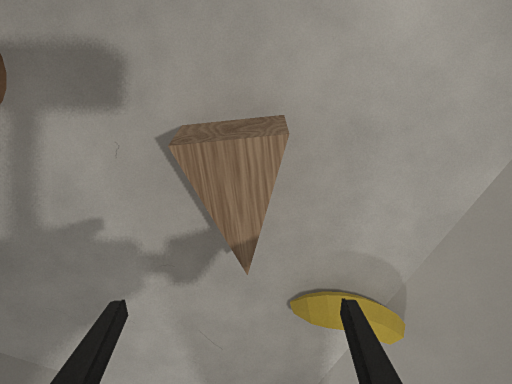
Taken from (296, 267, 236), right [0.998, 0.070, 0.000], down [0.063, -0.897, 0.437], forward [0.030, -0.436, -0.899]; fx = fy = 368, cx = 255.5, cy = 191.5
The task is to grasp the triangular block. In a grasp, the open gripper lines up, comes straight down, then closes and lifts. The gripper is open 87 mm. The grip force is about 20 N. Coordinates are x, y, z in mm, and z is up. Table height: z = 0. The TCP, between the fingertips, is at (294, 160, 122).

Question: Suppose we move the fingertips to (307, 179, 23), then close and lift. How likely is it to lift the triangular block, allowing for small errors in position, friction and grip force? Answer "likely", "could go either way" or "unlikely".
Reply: could go either way
